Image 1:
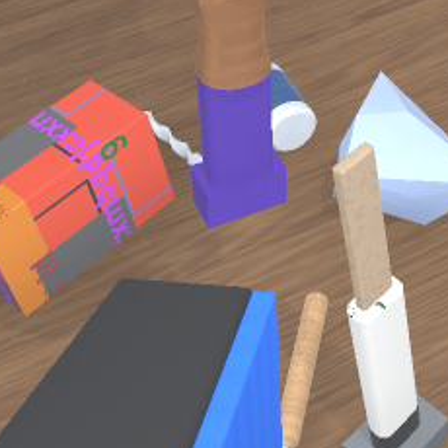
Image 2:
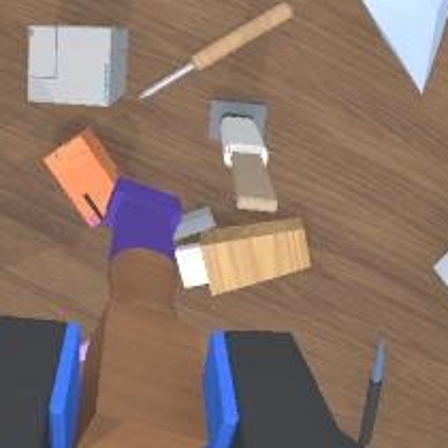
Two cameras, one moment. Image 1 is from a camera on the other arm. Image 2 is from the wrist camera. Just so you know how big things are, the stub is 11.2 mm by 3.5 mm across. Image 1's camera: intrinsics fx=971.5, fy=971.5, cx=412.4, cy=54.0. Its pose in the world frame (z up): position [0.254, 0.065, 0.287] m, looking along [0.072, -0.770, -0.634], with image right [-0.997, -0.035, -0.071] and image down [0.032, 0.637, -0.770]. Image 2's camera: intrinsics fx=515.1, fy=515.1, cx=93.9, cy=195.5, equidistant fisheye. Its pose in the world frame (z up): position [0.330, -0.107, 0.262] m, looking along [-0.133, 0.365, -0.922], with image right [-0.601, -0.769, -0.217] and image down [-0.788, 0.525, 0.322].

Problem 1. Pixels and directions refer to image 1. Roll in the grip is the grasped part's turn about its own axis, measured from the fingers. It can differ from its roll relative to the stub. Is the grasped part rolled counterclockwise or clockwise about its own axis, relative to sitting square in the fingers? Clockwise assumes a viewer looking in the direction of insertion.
clockwise

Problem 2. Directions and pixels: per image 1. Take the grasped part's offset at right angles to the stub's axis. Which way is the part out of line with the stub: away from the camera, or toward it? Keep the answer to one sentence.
It is out of line toward the camera.

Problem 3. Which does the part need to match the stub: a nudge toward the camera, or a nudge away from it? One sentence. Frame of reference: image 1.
It needs a nudge away from the camera.

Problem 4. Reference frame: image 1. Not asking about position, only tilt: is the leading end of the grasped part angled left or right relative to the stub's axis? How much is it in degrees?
left, 8.6°

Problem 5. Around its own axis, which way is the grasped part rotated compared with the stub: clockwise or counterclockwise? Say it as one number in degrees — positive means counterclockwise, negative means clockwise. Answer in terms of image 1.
-17.5

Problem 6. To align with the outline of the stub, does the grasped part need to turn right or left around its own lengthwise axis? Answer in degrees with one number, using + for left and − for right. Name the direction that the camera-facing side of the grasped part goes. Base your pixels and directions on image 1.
-17.5

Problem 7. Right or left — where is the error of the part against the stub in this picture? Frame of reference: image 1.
Left
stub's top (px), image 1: (352, 155)
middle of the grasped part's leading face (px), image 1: (240, 201)
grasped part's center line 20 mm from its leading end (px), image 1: (236, 127)
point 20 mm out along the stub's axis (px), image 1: (342, 90)
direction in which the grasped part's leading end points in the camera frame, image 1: [-0.07, 0.80, 0.60]
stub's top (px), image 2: (257, 205)
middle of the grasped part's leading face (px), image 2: (143, 202)
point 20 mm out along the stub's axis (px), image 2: (264, 234)
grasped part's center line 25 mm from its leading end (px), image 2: (142, 251)
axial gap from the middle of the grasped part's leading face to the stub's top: 10.2 mm
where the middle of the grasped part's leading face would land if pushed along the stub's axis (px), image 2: (148, 189)
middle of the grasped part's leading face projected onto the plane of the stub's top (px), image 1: (249, 233)

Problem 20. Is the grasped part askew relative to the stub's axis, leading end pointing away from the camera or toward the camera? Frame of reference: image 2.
toward

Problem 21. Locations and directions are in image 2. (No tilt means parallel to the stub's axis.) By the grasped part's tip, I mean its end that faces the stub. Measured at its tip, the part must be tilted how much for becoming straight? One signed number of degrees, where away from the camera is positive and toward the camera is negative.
+4.7°
